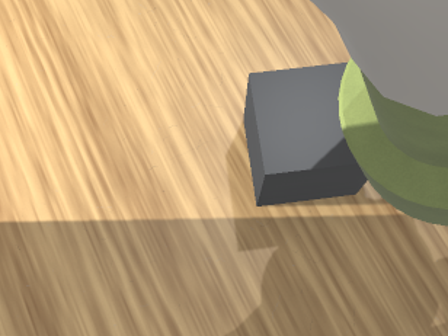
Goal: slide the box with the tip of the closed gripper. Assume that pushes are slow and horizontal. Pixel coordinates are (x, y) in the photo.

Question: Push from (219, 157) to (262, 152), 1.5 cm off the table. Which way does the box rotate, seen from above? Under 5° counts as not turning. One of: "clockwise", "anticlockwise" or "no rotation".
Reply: no rotation

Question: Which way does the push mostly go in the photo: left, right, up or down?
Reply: right
